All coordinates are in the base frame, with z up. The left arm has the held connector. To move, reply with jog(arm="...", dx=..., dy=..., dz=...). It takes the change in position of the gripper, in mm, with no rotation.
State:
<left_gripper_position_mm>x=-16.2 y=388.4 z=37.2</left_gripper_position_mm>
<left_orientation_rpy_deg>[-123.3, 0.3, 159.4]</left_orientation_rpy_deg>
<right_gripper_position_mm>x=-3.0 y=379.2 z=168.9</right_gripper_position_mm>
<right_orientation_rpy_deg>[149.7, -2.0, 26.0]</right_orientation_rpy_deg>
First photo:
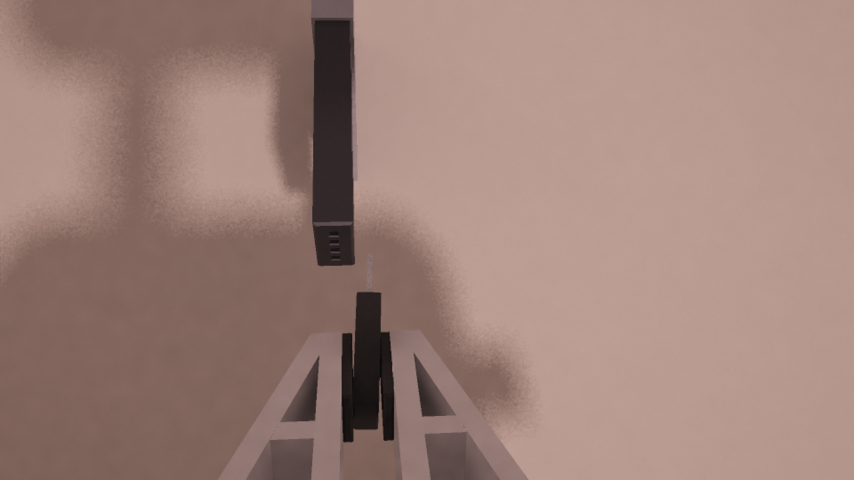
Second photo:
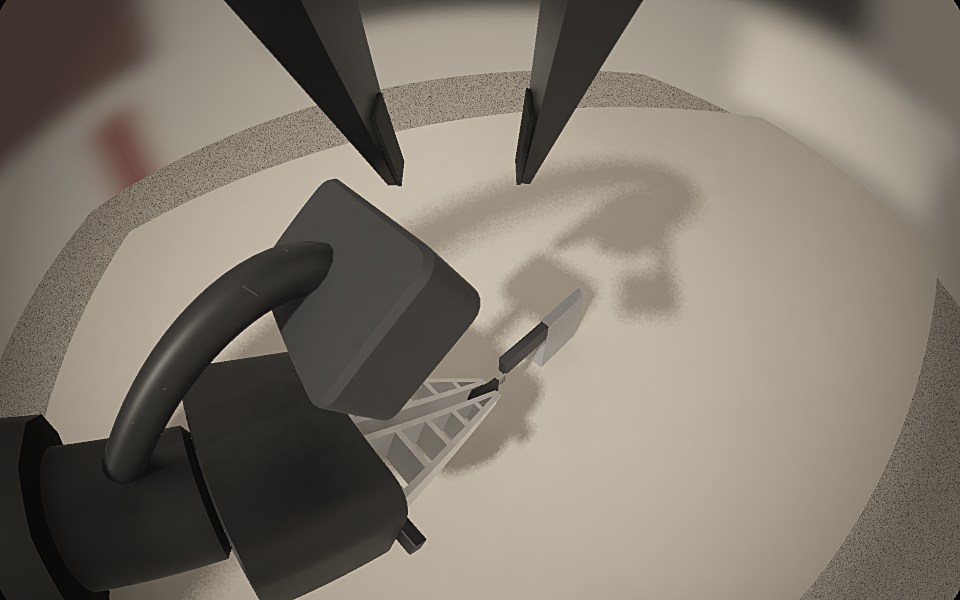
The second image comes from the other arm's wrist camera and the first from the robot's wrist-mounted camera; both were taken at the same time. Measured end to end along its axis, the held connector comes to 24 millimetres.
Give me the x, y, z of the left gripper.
x=-16.2 y=388.4 z=37.2
